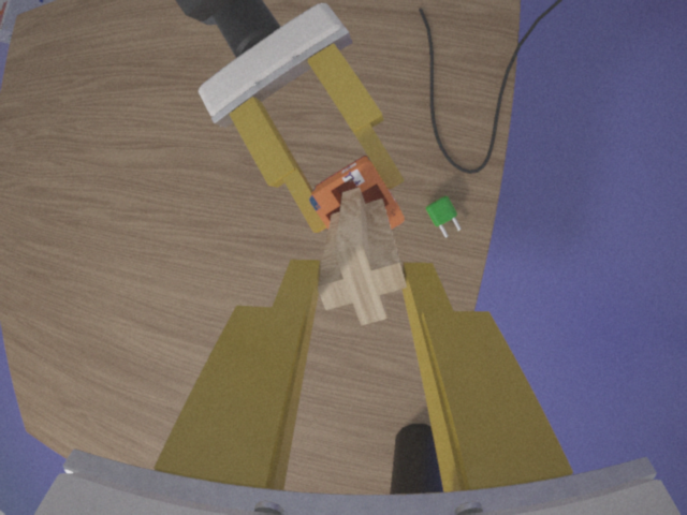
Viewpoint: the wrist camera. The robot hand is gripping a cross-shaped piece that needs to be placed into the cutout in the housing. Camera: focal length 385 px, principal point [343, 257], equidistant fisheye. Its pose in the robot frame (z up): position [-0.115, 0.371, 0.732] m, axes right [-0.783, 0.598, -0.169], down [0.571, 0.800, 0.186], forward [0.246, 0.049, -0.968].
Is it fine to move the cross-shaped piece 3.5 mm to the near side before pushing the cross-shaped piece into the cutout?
Not yet. Roll the cross-shaped piece 14° counterclockwise, as seen from its rear end. Then make that move, and push it straight in.
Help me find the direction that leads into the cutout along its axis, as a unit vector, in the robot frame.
[0.00, -0.25, -0.97]
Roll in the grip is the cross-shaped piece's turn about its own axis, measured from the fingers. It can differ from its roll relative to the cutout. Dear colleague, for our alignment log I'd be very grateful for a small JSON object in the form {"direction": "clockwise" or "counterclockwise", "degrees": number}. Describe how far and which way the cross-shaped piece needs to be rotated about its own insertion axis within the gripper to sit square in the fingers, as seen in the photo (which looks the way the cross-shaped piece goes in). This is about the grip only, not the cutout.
{"direction": "clockwise", "degrees": 19}
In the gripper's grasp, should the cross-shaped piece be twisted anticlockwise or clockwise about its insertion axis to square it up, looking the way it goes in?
Clockwise
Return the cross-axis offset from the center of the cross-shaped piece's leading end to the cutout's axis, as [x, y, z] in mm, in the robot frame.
[-0.9, -3.4, 0.9]
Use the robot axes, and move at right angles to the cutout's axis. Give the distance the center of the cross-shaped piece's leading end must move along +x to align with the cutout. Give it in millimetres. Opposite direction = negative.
-0.9
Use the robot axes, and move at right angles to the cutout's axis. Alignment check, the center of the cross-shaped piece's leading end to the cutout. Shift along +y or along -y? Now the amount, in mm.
3.4 mm -y
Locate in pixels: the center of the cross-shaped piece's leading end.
[359, 214]
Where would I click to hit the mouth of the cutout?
[357, 209]
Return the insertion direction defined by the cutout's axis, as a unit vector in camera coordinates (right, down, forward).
[0.02, -0.38, 0.93]
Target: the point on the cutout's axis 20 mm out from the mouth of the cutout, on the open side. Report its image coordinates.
[357, 217]
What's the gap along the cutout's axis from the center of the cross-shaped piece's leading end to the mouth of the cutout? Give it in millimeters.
Can't tell exactly from this far: probably 0 to 17 mm. A closer look would settle it.
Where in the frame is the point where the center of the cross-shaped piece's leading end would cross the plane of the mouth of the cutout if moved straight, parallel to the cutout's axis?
[359, 214]
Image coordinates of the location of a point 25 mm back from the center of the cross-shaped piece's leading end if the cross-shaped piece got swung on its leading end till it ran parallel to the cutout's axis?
[360, 225]
